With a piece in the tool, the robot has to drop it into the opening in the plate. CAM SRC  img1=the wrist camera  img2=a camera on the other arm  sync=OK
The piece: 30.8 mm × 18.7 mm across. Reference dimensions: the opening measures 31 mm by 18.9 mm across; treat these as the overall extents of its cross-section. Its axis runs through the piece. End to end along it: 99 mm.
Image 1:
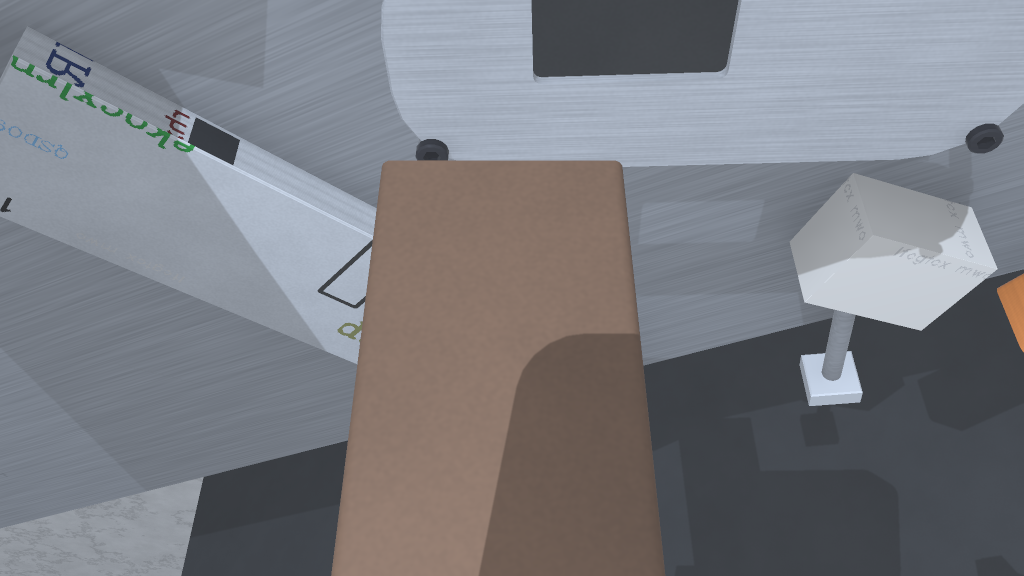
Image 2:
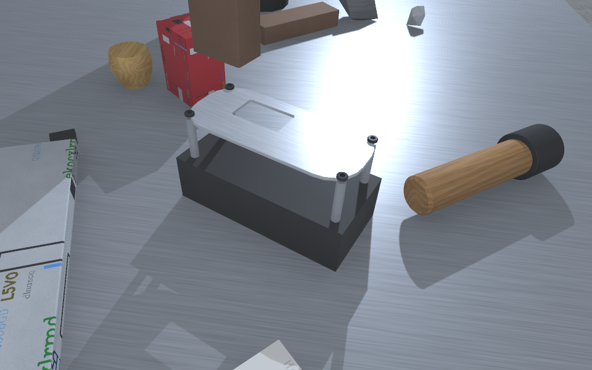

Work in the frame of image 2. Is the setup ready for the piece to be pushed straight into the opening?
No. Twist the piece 2° counterclockwise, as seen from its back end. Shift the piece 18 mm right and 9 mm towards the camera. Then push it straight in.
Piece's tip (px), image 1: [502, 210]
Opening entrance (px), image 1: [633, 32]
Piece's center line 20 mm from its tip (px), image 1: [501, 332]
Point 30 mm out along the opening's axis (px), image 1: [652, 172]
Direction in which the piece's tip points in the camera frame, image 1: [0.00, -0.79, 0.62]
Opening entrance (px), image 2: [263, 114]
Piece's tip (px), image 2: [227, 52]
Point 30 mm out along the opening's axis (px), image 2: [263, 65]
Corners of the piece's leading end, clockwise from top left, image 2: [192, 50], [216, 39], [261, 55], [239, 68]
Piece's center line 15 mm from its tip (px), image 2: [225, 24]
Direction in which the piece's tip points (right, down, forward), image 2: [-0.05, 0.74, 0.67]
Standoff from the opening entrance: 33 mm
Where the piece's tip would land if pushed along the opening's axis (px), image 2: [230, 106]
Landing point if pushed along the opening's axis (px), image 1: [503, 57]

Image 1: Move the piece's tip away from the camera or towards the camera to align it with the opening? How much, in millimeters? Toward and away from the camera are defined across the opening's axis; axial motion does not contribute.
3 mm towards

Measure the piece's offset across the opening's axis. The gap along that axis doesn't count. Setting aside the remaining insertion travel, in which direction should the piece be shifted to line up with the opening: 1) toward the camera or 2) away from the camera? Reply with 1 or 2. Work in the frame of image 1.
1

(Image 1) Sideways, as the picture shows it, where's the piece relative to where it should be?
Too far left

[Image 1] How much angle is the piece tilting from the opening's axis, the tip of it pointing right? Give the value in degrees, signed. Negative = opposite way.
0
